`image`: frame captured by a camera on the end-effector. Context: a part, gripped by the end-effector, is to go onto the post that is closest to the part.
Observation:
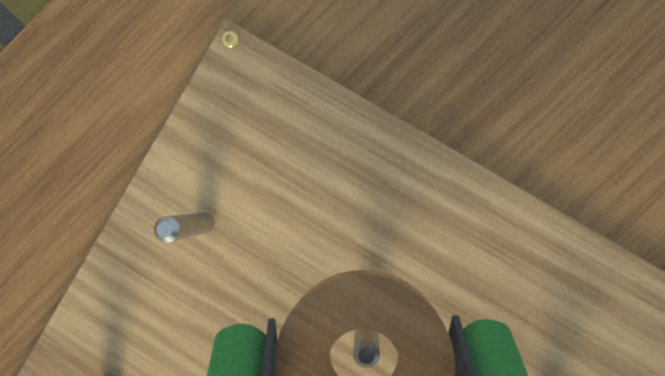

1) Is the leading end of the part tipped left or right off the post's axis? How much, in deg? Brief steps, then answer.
Leading end at (363, 354)
10 mm back along its center line: (363, 368)
If it were straight, that would be at (363, 368)
The difference has a component of 0.2 px right
At about 4.38 px/mm, that's 0.2 / 4.38 = 0.0 mm
Its back end leans asin(0.0 / 10) = 0° that way
=> 0°
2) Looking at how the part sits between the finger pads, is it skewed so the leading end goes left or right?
right
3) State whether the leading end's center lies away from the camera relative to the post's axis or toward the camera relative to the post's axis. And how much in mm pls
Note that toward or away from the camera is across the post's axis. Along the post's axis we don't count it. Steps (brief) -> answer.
Leading end at (363, 354), post at (366, 355)
Gap along the axis ≈ 1.2 mm
Pushed straight on, it lands at (363, 352)
Its miss has a component of 3.3 px toward the camera
Scale that way ≈ 3.98 px/mm
Offset = 3.3 / 3.98 = 0.8 mm
=> toward, 0.8 mm
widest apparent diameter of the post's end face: 17 px
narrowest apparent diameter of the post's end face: 17 px
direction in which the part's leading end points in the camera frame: [0.07, 0.02, 1.00]
